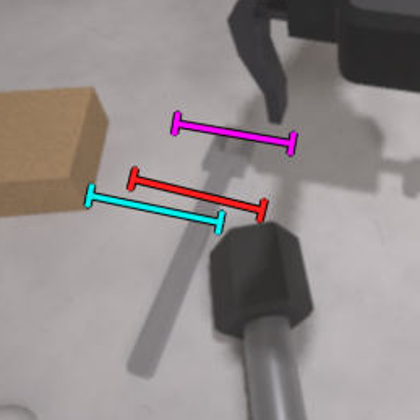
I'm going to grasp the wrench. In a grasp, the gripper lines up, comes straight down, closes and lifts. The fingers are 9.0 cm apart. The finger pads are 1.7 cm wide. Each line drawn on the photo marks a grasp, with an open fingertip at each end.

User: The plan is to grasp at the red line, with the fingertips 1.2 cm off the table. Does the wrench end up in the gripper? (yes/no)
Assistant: no
